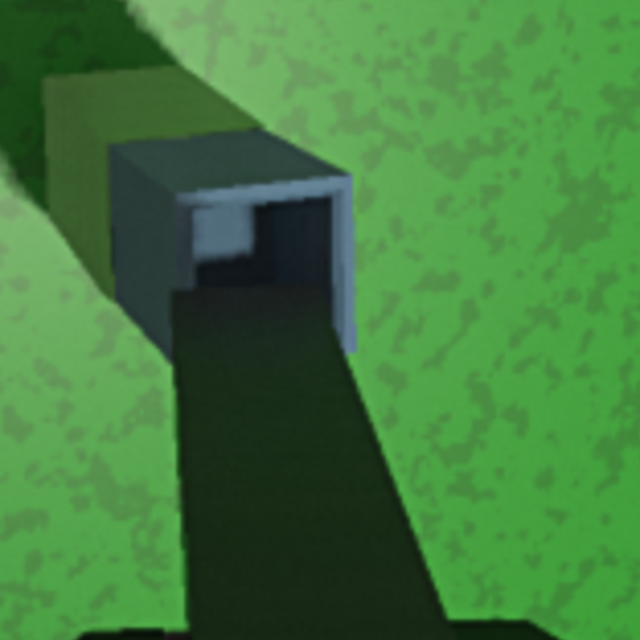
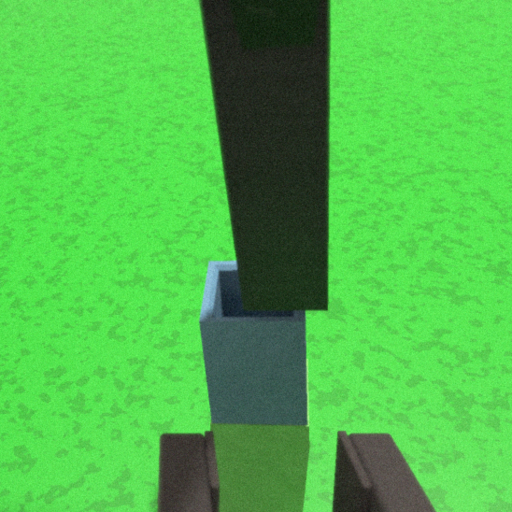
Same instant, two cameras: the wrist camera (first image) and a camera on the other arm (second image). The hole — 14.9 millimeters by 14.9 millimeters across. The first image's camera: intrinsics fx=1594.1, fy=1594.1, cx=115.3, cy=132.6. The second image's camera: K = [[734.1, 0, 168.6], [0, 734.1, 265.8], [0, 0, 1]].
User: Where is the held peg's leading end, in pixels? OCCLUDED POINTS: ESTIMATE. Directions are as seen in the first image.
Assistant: [245, 357]

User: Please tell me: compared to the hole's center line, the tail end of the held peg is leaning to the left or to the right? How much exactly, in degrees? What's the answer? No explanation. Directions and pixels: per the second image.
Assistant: Left, 1°

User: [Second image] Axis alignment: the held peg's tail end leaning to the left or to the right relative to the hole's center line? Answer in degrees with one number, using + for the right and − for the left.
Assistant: -1

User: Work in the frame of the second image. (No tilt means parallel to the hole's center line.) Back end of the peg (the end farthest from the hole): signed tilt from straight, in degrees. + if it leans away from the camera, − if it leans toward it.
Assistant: -15°

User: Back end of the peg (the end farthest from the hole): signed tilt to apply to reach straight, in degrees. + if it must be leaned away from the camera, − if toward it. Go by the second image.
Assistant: 15°

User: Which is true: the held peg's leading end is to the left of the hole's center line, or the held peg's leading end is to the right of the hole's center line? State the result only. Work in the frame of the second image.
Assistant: Right

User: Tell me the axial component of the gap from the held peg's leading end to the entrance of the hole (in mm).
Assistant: 6.0 mm

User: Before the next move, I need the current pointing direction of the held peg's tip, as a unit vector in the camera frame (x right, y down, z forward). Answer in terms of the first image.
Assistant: [0.02, -0.19, 0.98]

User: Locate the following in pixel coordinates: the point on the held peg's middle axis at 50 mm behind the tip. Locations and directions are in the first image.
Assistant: [293, 599]

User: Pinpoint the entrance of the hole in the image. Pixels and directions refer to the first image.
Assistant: [267, 275]

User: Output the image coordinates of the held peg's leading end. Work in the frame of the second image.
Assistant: [285, 277]

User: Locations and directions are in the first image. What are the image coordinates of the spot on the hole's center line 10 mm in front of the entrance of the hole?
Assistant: [303, 302]

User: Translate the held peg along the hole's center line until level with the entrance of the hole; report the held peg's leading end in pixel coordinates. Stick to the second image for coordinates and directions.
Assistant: [286, 304]

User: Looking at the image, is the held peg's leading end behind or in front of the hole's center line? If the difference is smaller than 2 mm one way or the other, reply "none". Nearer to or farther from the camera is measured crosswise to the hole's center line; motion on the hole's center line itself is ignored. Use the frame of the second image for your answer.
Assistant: In front

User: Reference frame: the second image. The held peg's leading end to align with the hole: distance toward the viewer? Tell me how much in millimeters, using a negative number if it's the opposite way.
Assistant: -5.0

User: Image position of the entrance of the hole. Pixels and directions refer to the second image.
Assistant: [254, 289]

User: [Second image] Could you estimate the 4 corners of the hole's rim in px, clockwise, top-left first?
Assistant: [218, 267], [294, 265], [293, 313], [211, 314]

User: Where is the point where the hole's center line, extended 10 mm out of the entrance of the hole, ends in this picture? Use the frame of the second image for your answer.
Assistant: [251, 245]

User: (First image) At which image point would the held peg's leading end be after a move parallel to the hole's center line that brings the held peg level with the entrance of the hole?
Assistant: [226, 339]

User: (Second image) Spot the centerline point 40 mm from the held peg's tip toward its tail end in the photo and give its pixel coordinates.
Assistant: [274, 97]

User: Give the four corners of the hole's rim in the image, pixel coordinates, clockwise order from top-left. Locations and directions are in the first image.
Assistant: [194, 212], [334, 196], [337, 336], [200, 354]
